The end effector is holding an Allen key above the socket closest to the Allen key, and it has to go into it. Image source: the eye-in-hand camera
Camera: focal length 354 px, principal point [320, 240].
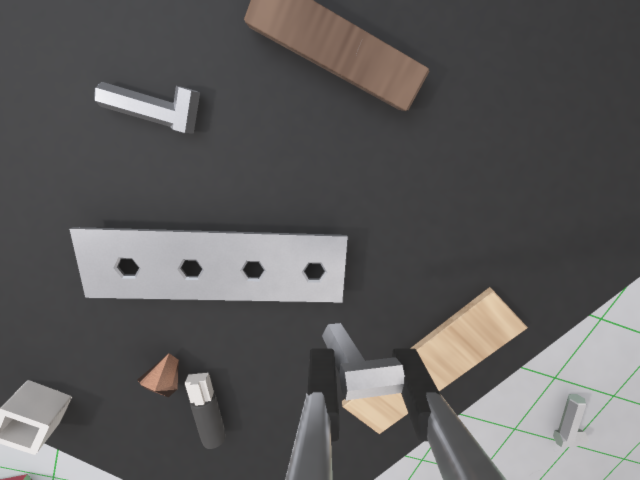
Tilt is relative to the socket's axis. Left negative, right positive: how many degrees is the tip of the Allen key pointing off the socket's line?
-9°
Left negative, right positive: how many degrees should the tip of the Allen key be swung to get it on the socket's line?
9°
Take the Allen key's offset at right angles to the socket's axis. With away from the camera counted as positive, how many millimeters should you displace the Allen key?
-5.9 mm
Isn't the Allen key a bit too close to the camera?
No
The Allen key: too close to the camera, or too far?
Too far
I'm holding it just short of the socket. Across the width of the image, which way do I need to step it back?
To the left.
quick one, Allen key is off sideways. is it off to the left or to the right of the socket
to the right
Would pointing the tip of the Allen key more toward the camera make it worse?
No
